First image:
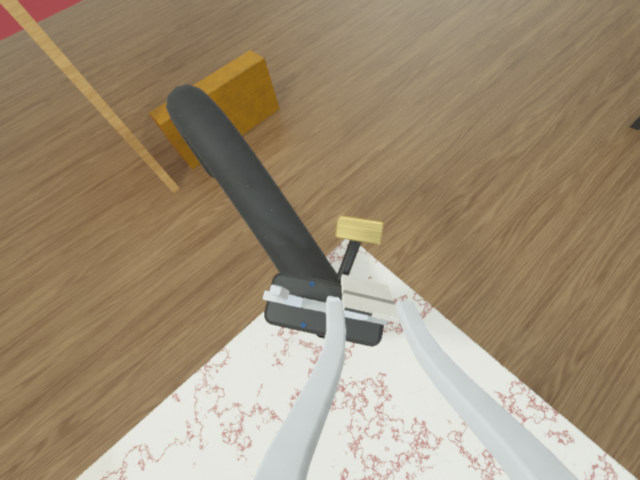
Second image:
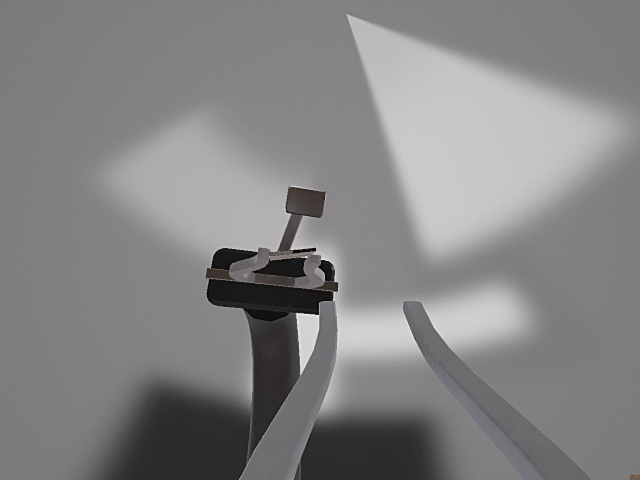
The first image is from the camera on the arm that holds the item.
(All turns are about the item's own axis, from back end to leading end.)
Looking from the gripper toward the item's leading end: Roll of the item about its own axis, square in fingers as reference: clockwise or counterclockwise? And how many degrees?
clockwise, 13°
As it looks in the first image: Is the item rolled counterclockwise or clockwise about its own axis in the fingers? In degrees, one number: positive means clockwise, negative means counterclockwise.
13
